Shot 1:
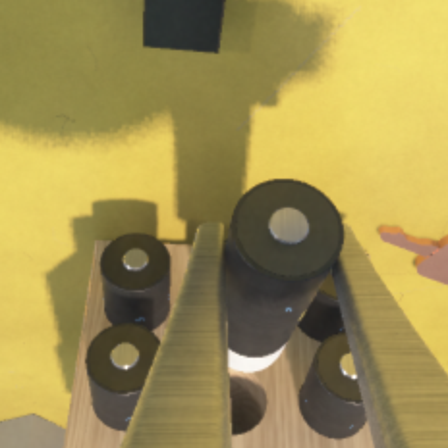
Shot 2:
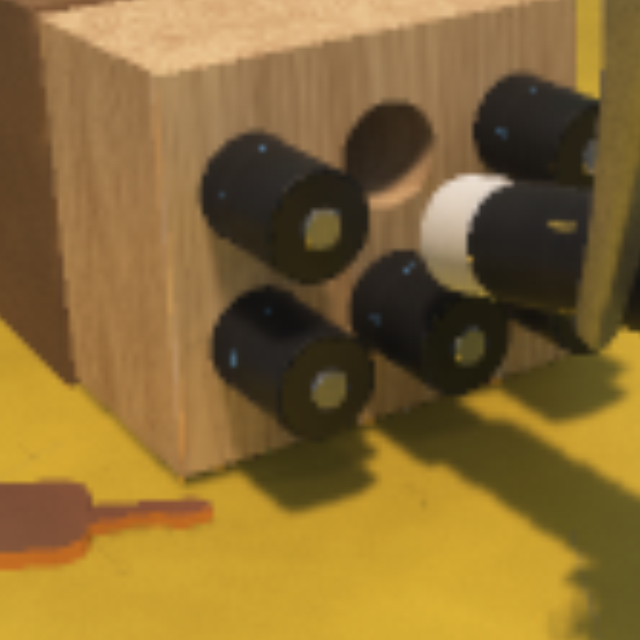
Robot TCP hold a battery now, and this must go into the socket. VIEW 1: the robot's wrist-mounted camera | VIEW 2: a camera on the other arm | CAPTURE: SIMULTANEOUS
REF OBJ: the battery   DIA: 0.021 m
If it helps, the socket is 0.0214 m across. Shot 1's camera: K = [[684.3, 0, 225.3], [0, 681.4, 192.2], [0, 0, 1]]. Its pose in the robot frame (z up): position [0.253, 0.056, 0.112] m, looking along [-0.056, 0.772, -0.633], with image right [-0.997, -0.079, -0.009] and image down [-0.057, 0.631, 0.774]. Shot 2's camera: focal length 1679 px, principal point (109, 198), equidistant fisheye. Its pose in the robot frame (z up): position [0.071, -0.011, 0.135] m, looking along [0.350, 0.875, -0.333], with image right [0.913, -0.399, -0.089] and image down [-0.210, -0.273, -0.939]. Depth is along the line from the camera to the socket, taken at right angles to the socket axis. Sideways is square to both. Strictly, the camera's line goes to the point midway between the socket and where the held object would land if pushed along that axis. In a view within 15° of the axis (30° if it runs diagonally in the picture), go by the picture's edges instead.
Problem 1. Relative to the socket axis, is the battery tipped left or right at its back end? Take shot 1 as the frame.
Right
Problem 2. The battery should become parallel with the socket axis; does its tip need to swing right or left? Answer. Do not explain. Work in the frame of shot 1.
Right
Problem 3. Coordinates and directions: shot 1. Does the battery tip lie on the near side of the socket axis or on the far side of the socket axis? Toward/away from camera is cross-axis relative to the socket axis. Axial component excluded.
Far side
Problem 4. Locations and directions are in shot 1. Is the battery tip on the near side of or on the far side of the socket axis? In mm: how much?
Far side, 7.1 mm
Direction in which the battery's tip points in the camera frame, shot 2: [-0.37, -0.08, 0.93]
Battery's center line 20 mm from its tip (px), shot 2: (532, 244)
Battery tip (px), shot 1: (246, 333)
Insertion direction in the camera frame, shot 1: [-0.08, 0.63, 0.77]
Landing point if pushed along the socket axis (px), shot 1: (237, 378)
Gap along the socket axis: 28.8 mm
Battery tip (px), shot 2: (468, 233)
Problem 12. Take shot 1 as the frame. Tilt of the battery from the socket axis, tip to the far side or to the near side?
Far side
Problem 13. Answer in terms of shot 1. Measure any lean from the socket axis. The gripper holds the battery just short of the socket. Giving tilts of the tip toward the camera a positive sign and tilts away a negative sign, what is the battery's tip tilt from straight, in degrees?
-11°
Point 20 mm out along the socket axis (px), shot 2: (447, 181)
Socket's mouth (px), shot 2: (389, 154)
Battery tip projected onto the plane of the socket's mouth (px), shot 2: (383, 190)
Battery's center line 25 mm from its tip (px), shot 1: (257, 304)
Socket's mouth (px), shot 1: (231, 399)
